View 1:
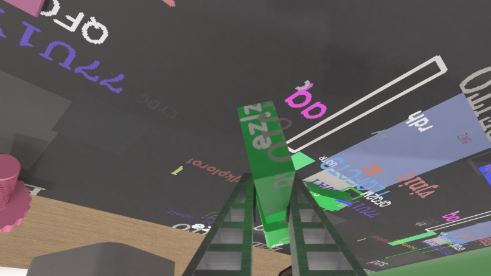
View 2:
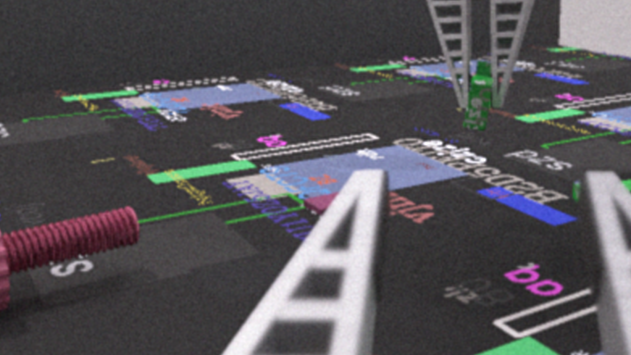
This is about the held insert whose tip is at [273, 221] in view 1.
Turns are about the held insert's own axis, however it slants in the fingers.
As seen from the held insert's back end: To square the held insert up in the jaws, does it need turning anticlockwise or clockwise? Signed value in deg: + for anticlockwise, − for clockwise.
-12

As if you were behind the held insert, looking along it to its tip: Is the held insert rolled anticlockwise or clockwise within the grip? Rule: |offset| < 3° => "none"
anticlockwise

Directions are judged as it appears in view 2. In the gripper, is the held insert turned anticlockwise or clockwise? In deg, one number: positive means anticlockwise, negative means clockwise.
-12
